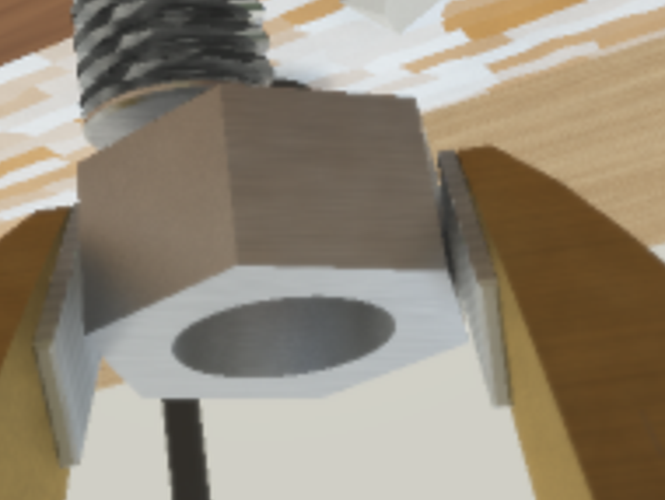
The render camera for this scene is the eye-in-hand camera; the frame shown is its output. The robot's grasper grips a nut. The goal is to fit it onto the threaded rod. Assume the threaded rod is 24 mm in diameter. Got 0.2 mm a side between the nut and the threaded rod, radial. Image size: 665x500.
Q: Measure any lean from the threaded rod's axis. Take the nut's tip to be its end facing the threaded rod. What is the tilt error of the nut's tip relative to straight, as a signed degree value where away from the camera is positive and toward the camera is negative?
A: +8°
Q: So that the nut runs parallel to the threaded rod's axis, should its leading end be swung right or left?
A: left
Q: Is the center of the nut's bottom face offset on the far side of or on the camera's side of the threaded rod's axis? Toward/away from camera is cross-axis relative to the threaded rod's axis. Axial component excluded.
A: far side
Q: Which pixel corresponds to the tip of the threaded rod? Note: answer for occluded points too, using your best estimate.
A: [182, 128]
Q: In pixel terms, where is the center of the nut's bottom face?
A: [265, 170]
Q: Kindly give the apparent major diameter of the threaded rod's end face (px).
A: 186 px
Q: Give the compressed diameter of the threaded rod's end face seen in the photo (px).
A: 63 px
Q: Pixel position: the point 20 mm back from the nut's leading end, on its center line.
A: [283, 336]
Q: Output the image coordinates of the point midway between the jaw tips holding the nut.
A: [271, 228]
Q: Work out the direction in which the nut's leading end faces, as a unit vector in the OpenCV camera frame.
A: [-0.10, -0.82, 0.56]
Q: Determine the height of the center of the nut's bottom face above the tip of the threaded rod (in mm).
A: 5.8 mm
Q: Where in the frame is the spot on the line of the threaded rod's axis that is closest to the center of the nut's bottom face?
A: [187, 176]
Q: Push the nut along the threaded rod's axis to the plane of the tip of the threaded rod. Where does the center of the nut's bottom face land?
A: [258, 123]
